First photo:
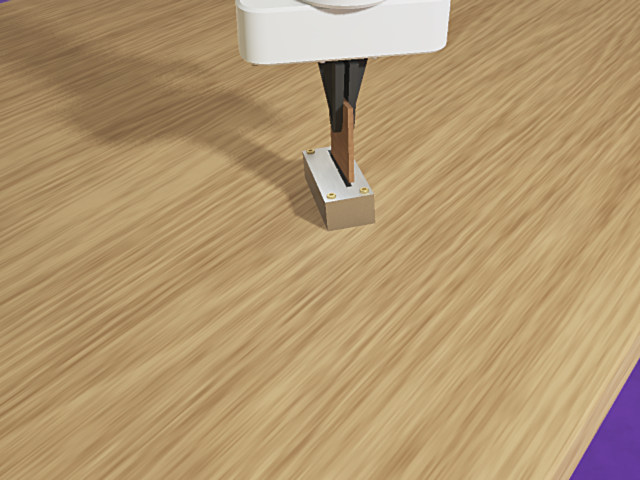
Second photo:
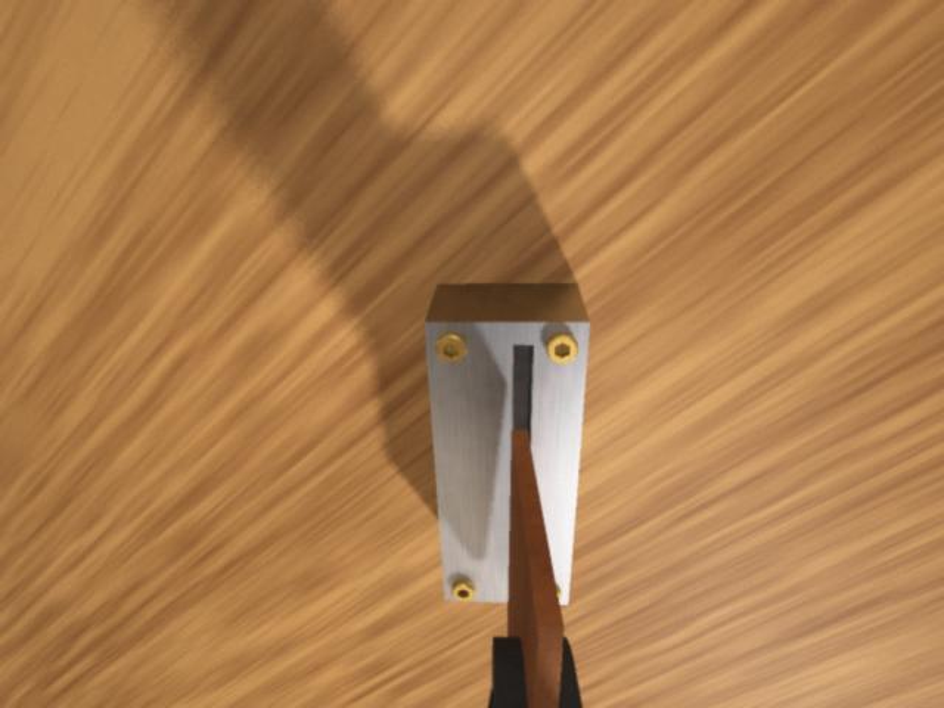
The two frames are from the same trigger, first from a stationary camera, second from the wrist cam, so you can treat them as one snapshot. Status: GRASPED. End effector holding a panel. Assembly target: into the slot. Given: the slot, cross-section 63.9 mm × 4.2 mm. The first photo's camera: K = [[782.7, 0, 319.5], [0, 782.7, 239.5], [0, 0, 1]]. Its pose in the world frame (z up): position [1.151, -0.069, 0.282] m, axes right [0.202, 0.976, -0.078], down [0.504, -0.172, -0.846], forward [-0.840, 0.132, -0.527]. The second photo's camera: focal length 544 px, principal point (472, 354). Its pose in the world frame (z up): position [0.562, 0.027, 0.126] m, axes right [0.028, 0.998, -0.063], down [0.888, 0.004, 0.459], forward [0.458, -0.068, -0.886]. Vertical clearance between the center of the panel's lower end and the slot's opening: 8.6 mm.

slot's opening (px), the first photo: (339, 167)
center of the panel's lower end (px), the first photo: (342, 166)
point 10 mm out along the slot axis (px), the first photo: (338, 155)
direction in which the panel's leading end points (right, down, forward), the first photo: [0.03, 0.90, 0.43]
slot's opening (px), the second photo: (521, 466)
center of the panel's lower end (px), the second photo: (516, 545)
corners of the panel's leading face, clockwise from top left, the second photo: (511, 429), (527, 429), (520, 642), (506, 642)
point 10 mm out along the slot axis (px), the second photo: (521, 495)
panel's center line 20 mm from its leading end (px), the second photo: (523, 614)
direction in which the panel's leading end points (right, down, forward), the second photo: [0.00, -0.37, 0.93]
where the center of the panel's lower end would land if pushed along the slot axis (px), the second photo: (515, 519)
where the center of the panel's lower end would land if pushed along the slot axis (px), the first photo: (342, 177)
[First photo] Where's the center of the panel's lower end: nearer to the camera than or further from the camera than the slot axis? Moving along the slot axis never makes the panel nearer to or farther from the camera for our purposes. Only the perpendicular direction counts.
nearer
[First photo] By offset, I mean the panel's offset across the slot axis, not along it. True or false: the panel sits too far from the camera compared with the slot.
False
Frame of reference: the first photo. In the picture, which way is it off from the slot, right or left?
right
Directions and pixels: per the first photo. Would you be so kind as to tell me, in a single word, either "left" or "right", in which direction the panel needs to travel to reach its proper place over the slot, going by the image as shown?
left
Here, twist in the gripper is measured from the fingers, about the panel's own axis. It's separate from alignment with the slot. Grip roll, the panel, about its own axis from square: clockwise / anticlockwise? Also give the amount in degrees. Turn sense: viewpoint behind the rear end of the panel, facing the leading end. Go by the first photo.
0 deg
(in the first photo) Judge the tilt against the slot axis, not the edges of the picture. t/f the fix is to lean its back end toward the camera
true
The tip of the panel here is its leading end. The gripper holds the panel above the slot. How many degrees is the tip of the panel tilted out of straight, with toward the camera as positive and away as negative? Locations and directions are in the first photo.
+6°
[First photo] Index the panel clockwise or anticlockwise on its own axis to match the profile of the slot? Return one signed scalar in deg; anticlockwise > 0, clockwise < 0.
1
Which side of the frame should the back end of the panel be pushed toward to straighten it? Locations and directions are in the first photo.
Left
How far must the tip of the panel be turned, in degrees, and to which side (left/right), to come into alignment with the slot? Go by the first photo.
2 degrees, right
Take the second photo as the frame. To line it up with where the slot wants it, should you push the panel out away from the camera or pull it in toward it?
Pull in
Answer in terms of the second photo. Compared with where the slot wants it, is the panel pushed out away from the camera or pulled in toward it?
Pushed out
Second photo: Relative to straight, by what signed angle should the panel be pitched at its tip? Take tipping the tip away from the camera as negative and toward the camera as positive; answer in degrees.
+5°
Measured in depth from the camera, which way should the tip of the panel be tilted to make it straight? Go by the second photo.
Toward the camera
